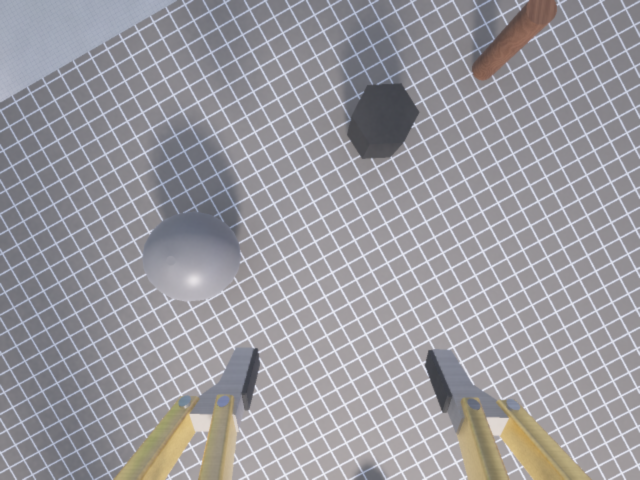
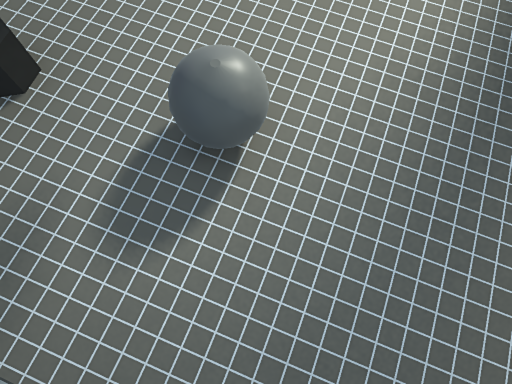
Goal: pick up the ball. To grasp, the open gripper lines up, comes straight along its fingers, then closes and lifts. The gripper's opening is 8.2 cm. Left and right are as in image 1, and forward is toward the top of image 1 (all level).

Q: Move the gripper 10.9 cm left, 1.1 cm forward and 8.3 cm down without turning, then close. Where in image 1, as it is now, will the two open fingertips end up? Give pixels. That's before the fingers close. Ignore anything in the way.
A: [144, 295] and [248, 296]

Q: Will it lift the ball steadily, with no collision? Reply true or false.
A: false

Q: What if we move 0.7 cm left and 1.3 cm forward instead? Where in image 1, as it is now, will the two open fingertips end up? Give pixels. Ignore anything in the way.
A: [244, 330] and [411, 331]

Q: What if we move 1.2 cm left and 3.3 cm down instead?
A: [251, 332] and [386, 333]
